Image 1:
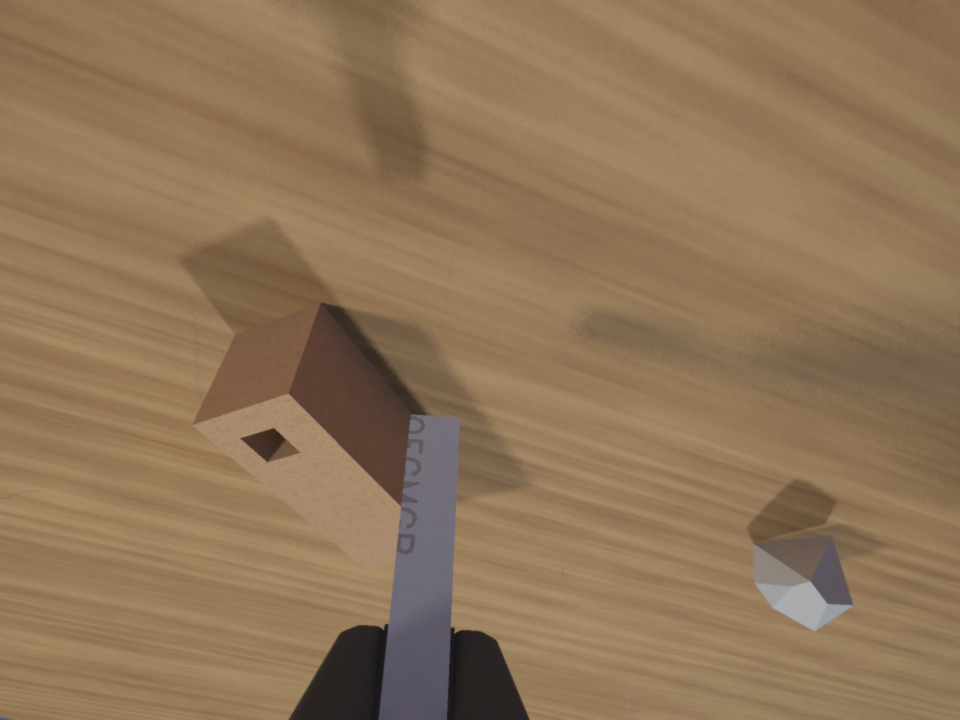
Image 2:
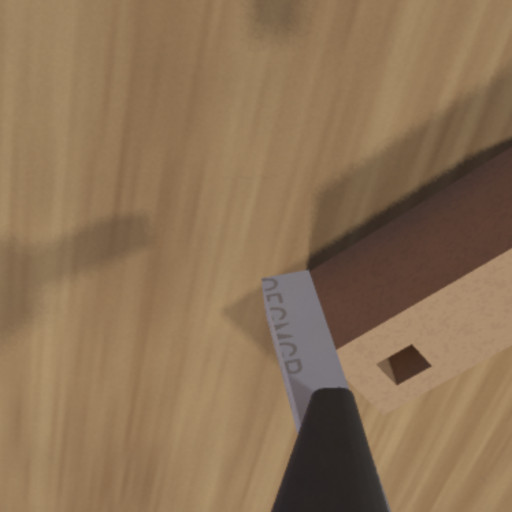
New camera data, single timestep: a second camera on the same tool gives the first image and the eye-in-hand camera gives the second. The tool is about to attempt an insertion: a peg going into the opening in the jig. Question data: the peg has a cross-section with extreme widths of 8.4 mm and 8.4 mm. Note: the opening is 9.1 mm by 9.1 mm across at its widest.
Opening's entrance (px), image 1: [270, 445]
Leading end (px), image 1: [434, 428]
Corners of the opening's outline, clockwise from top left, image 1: [239, 438], [274, 427], [300, 452], [267, 462]
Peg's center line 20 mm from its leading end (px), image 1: [426, 534]
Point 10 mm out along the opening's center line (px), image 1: [256, 485]
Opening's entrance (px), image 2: [404, 365]
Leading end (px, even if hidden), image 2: [286, 290]
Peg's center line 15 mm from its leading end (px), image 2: [303, 346]
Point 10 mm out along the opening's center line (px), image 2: [414, 399]
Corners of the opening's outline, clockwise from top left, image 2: [375, 364], [411, 343], [432, 366], [396, 385]
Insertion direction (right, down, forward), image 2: [-0.16, -0.68, 0.72]
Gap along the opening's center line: 10.4 mm
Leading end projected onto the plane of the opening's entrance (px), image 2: [279, 254]
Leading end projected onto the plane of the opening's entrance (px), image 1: [439, 384]
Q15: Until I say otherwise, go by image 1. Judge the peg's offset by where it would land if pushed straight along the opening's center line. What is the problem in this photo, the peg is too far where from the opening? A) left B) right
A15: B
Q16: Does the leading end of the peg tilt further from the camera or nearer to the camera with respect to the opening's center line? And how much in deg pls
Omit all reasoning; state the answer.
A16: Nearer, 4°
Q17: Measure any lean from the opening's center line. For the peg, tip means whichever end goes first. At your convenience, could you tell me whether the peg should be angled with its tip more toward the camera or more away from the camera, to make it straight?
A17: Away
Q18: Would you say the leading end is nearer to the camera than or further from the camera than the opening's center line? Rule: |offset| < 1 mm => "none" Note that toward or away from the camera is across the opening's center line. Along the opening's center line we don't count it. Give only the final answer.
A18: Nearer
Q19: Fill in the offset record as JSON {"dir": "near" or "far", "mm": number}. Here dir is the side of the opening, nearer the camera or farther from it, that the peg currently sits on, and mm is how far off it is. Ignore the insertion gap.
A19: {"dir": "near", "mm": 30.7}
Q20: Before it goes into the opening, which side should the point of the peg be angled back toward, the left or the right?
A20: It should be angled back toward the right.
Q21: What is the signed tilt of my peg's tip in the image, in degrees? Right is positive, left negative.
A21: -3°
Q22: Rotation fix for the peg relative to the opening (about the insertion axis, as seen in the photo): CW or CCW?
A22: CCW
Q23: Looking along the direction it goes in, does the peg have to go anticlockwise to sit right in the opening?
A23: Yes
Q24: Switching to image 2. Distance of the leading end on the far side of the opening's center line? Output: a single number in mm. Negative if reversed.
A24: -38.1
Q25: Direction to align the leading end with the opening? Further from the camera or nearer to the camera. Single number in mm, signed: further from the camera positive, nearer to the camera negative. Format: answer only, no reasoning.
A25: 38.1
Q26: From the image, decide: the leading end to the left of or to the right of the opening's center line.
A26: Left
